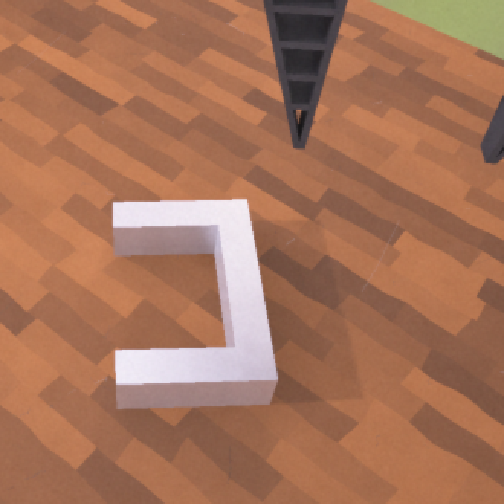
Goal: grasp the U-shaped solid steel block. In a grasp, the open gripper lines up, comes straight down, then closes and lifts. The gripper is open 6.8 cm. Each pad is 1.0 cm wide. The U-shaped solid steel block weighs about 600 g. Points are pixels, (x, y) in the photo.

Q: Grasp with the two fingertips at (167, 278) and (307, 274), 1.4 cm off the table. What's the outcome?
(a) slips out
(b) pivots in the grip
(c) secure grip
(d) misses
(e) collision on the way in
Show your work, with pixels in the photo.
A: Way in: clear.
The fingers overlap it by 1.0 cm from their tips.
Width at the pads: 1.5 cm
Once gripped, the pads press on it head-on.
Weight: about 600 g
Center of mass: (204, 296), 1.9 cm horizontally from the middle of where it's gripped
The pads can hold that.
Answer: c
